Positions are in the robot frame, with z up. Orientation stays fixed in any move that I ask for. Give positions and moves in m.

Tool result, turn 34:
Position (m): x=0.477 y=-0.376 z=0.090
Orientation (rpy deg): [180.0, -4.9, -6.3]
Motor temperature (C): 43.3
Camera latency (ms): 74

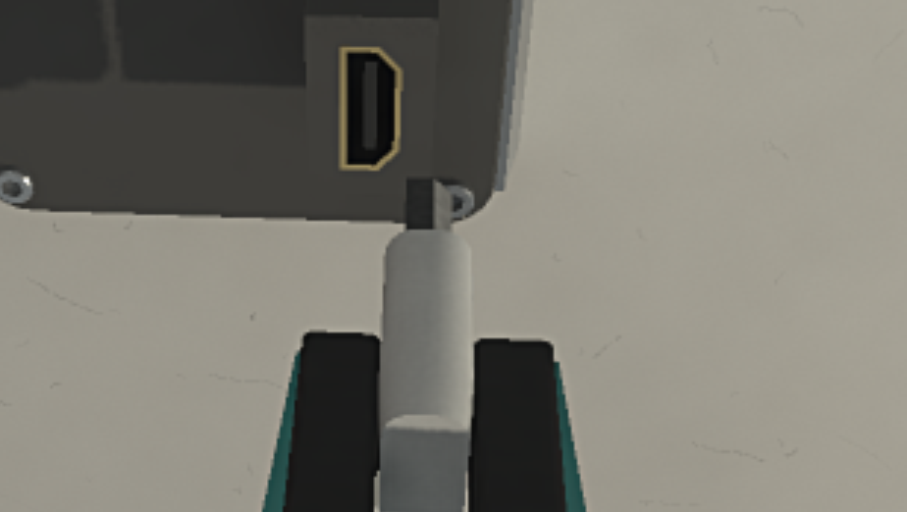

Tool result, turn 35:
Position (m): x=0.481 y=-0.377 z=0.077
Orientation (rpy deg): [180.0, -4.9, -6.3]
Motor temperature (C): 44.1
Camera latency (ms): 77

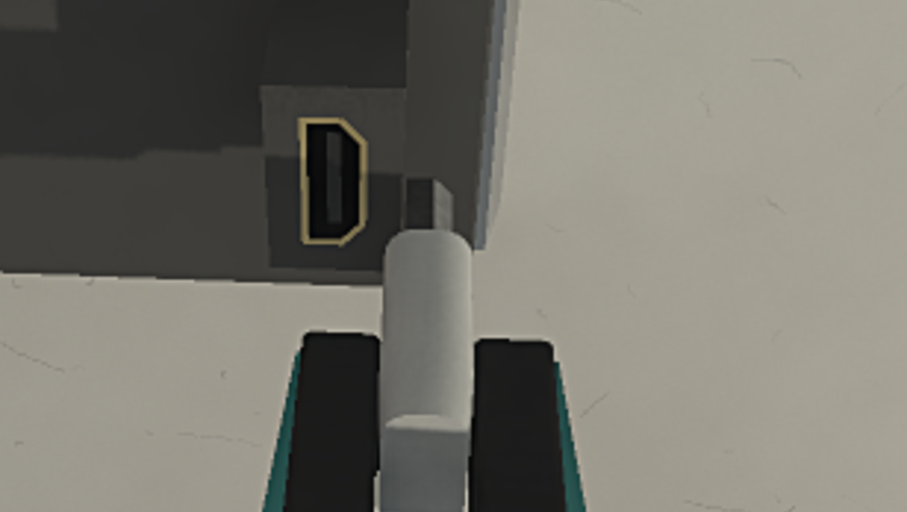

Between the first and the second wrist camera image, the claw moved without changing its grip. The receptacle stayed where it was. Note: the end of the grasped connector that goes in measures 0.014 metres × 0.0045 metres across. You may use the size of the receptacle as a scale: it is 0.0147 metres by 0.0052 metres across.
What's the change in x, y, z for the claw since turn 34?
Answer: x=0.004 y=-0.001 z=-0.013
